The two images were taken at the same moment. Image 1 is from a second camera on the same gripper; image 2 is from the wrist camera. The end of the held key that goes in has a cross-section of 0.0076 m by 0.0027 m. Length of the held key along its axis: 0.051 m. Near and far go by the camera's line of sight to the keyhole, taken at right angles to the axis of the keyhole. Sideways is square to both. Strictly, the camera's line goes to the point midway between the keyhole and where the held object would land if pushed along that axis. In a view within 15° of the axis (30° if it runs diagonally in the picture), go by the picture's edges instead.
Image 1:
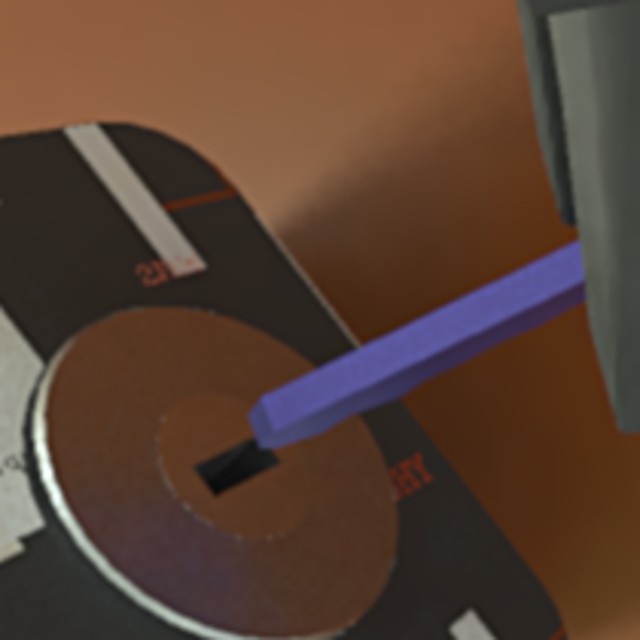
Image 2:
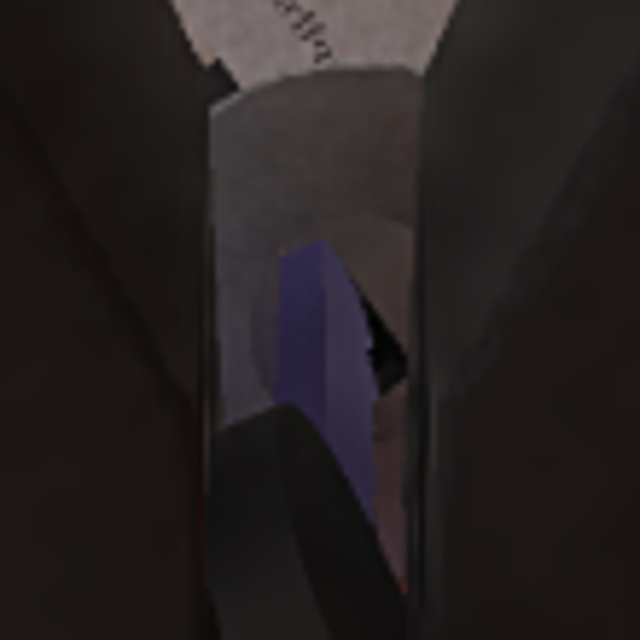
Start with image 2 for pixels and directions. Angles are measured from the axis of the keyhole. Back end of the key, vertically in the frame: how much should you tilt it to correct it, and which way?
20°, up
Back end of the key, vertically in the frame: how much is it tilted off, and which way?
20°, down
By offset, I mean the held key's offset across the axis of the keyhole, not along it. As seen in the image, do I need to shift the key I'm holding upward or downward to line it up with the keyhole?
downward
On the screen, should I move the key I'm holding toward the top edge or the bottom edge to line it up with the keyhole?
bottom
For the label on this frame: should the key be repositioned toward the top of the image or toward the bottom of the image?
Bottom
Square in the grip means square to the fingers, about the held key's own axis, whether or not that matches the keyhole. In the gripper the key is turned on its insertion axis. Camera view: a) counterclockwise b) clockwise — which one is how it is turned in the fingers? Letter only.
a
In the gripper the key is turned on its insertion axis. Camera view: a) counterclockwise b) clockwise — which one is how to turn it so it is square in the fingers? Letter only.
b
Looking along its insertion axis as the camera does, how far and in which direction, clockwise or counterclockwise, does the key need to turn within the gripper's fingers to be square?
It needs to turn 24° clockwise in the fingers.
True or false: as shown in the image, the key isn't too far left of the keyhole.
False
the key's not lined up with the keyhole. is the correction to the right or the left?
to the right
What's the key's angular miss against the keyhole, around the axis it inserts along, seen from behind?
13 degrees clockwise
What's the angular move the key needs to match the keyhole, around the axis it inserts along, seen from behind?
13 degrees counterclockwise
